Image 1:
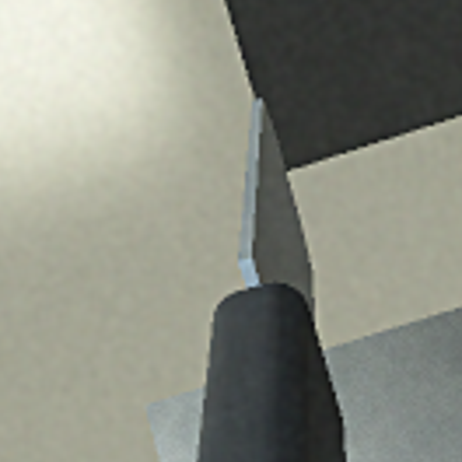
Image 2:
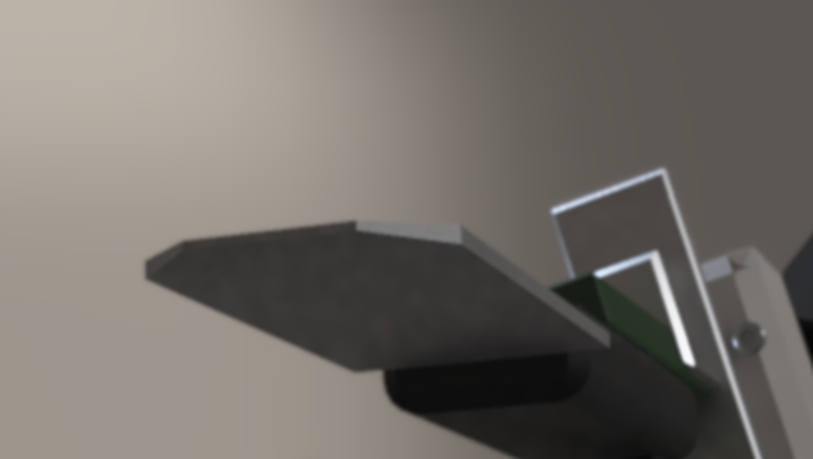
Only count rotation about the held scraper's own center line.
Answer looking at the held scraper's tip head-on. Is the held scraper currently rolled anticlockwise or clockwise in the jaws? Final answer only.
Clockwise
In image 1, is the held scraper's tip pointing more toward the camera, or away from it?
Away
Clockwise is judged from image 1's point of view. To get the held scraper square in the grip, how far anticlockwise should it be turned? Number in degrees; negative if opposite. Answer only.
-14
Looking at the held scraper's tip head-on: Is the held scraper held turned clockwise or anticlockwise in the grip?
Clockwise
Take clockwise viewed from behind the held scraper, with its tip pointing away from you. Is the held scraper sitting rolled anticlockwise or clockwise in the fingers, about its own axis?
Anticlockwise
